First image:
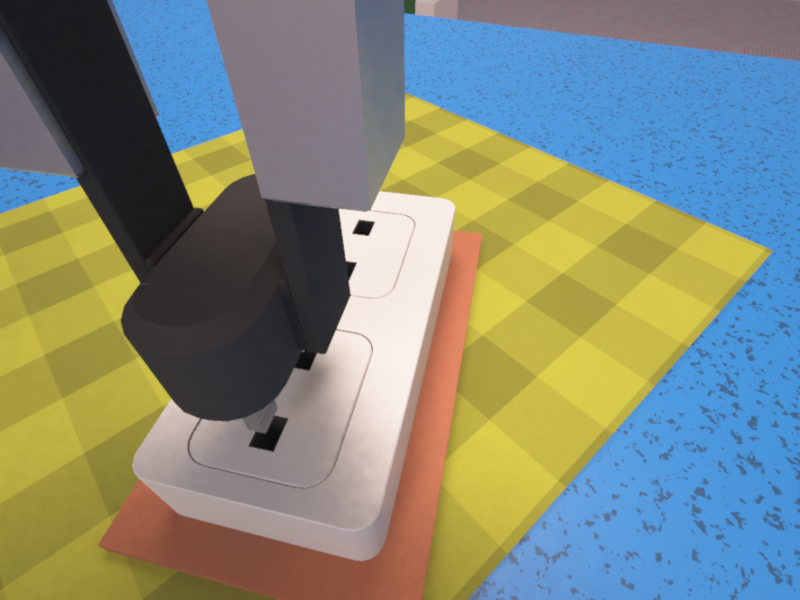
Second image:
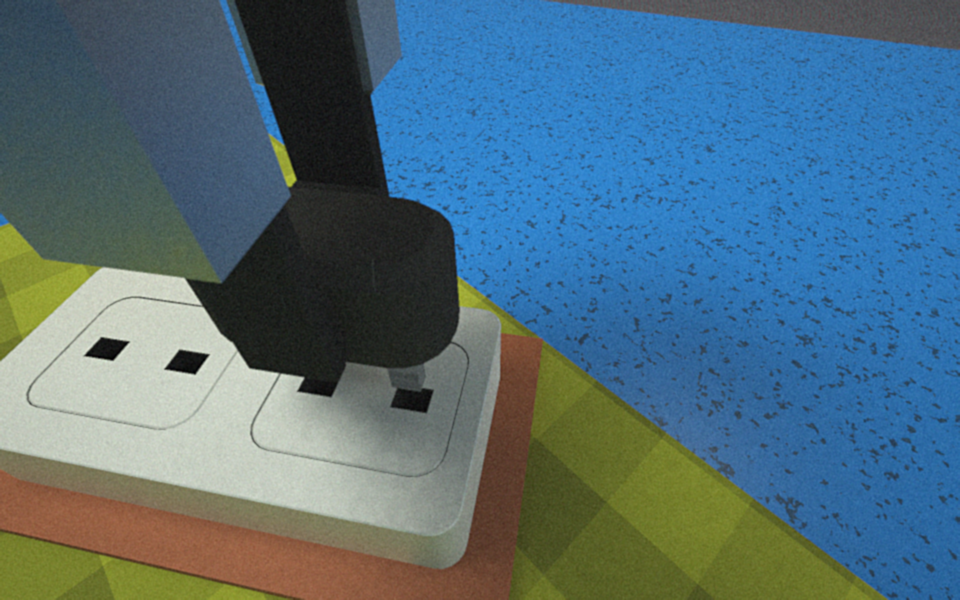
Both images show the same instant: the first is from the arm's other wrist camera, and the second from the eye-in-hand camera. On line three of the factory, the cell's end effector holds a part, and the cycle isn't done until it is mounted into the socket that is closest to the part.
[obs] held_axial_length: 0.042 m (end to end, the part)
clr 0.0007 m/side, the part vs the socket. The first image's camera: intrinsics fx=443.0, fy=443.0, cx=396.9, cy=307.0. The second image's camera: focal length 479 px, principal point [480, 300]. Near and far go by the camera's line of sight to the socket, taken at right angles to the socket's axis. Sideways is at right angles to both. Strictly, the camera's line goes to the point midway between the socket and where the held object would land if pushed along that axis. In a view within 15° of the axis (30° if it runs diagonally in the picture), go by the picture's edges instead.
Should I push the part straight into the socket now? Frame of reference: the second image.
Yes. It's lined up and straight, so slide it straight in.
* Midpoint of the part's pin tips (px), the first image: [284, 378]
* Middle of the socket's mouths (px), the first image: [287, 391]
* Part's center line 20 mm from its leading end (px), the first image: [263, 322]
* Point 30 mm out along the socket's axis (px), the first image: [256, 307]
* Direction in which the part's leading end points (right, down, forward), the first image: [0.02, 0.68, 0.73]
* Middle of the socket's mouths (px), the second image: [365, 390]
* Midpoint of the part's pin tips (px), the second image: [360, 375]
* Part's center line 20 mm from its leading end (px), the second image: [339, 313]
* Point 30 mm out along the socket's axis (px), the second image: [333, 299]
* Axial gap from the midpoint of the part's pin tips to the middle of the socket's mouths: 5.8 mm
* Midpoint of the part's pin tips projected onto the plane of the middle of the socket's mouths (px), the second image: [365, 389]
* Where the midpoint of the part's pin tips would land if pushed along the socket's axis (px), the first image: [288, 391]
